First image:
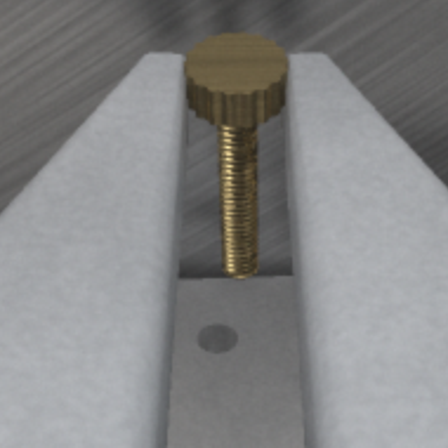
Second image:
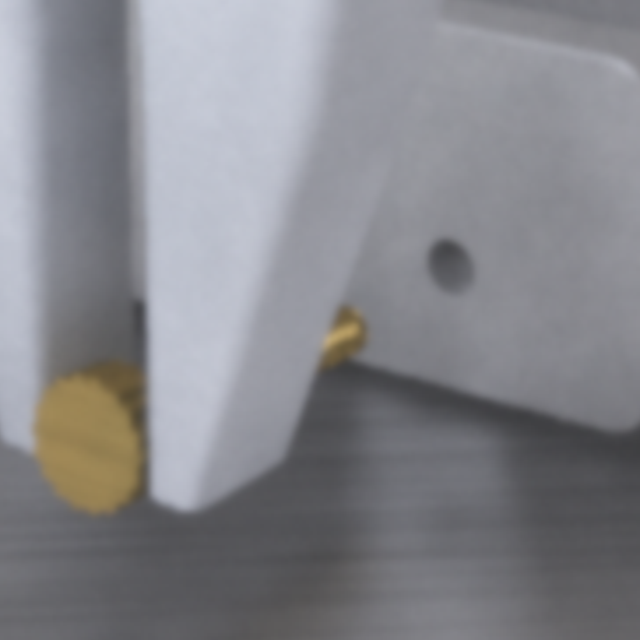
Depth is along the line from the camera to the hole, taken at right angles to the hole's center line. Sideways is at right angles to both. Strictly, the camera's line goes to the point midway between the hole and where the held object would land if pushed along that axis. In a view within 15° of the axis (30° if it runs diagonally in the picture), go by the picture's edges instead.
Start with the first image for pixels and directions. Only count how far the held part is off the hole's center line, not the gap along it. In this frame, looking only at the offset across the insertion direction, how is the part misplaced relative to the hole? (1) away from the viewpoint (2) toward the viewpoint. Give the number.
1
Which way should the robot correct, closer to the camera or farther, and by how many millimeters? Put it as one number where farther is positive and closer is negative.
-2 mm
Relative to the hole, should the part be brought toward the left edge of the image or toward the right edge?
It should be brought toward the left edge.
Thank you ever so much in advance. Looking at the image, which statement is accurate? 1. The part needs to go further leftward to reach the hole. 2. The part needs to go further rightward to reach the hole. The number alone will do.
1
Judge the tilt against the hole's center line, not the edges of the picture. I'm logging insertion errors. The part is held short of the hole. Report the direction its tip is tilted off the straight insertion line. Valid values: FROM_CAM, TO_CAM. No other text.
FROM_CAM
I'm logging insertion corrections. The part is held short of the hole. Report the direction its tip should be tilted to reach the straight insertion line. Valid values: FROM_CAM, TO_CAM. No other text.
TO_CAM
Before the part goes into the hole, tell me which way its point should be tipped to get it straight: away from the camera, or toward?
Toward
